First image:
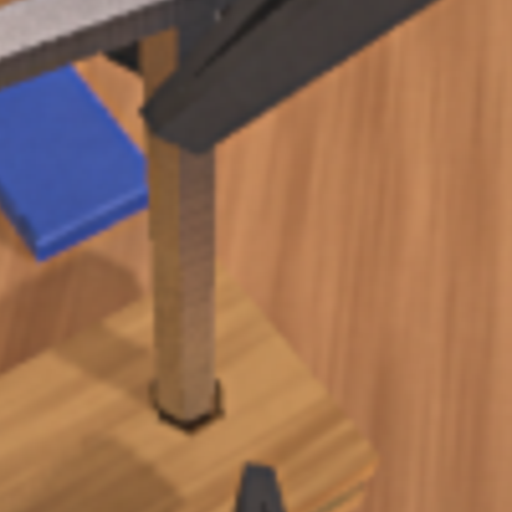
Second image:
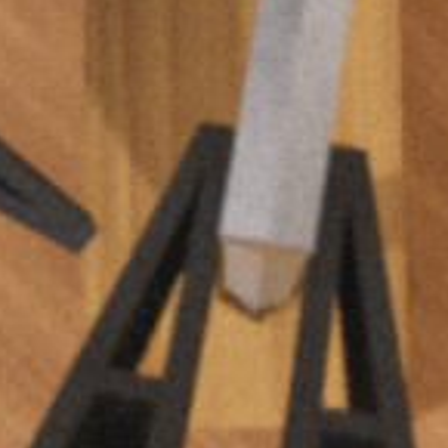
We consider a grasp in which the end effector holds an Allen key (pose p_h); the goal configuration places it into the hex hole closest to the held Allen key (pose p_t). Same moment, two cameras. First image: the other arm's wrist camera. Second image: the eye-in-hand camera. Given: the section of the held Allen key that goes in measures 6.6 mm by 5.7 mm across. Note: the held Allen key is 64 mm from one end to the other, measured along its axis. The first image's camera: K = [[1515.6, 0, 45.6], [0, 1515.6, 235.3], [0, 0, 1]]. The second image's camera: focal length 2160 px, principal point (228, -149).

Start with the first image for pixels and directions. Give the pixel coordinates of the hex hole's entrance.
(186, 399)
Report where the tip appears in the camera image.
(186, 396)
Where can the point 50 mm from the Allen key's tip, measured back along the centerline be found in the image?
(180, 80)
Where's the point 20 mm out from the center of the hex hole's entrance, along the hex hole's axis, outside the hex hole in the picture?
(202, 301)
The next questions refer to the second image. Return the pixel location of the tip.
(261, 275)
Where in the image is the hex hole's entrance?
(259, 274)
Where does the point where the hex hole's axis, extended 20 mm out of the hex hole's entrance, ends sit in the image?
(244, 266)
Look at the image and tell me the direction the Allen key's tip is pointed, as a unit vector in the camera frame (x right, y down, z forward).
[0.00, 0.27, 0.96]
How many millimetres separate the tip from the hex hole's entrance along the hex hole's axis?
0.4 mm
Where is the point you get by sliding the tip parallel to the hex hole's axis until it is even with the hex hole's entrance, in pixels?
(261, 275)
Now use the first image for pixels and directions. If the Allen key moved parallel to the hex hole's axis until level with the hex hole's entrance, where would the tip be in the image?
(186, 398)
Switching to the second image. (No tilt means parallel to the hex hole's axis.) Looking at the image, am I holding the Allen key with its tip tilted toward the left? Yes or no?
Yes
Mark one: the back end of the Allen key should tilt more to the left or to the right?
left
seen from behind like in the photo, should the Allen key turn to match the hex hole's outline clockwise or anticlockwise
anticlockwise
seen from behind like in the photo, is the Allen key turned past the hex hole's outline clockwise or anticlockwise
clockwise
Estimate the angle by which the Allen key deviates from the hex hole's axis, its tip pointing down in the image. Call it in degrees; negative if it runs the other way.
3
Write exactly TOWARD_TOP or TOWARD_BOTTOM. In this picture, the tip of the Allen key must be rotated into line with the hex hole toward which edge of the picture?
TOWARD_TOP
